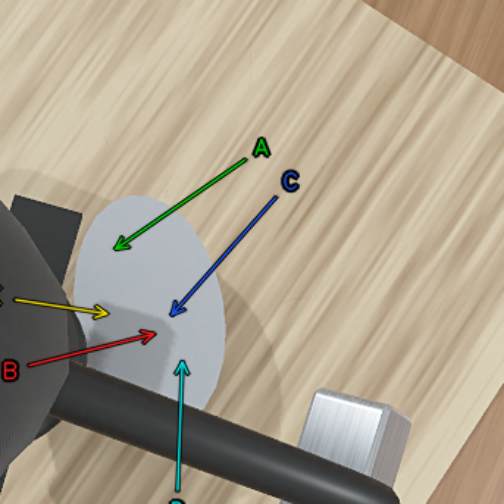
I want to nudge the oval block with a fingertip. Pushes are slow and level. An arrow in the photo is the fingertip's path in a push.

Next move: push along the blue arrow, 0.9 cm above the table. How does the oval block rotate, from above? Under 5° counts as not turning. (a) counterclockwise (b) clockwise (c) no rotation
b
